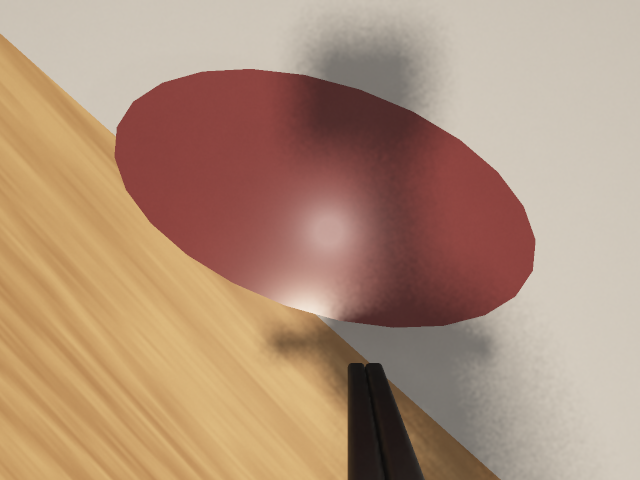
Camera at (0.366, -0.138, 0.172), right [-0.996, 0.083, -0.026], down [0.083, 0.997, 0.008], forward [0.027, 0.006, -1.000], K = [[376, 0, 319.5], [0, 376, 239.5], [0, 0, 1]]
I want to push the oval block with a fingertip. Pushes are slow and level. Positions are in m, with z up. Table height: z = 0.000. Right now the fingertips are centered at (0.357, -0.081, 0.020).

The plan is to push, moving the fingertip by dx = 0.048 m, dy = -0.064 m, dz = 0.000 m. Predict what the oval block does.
It slides, and turns clockwise by about 20° (seen from above).

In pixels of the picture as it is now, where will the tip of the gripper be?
(234, 227)

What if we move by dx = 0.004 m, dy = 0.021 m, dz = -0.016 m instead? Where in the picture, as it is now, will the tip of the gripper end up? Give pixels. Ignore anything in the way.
(356, 409)
